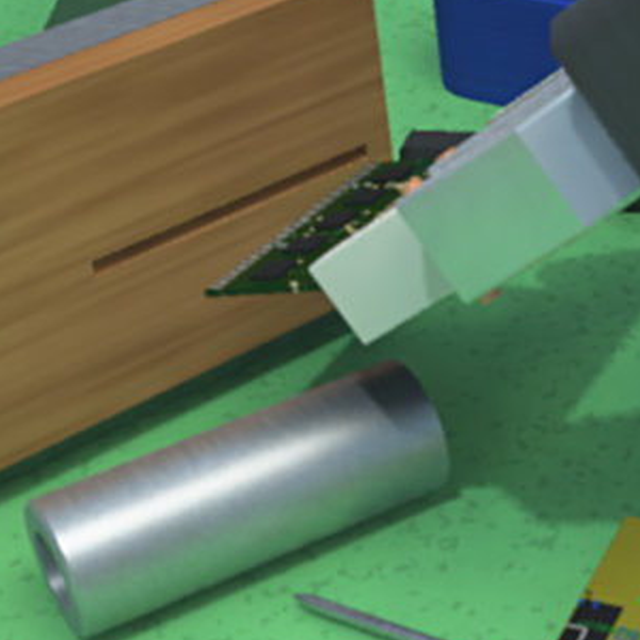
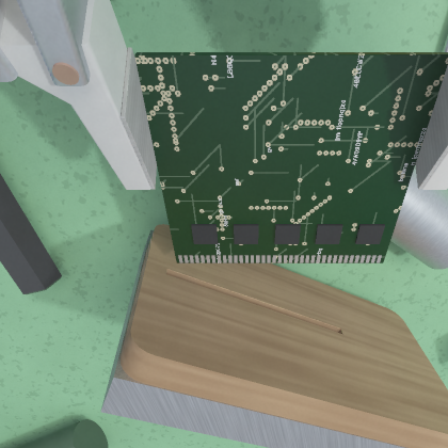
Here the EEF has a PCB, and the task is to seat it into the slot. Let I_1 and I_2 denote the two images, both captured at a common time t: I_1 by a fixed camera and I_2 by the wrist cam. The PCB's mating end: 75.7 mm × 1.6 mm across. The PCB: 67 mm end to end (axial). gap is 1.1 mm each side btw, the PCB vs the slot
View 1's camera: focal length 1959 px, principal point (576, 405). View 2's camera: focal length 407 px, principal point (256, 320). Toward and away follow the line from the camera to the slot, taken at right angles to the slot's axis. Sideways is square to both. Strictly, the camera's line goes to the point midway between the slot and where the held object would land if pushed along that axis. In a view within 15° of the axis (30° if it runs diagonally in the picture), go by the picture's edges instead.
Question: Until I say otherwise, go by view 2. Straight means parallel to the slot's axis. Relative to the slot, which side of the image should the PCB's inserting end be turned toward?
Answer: Left

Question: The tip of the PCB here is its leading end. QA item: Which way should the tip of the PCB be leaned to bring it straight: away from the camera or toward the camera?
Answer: The tip should be leaned 23° toward the camera.

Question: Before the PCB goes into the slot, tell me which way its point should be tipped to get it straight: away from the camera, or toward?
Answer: Toward

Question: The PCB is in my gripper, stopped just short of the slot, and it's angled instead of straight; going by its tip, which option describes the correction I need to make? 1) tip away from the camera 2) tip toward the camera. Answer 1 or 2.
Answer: 2

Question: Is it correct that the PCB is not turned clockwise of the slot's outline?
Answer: No

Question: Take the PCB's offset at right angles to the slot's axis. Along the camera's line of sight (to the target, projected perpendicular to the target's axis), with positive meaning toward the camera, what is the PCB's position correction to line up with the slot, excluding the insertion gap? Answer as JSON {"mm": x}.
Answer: {"mm": -2.7}

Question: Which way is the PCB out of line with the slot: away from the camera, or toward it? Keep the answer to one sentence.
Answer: It is out of line toward the camera.

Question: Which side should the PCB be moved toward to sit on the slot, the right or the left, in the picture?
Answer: right

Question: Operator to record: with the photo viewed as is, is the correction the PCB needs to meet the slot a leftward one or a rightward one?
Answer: Rightward
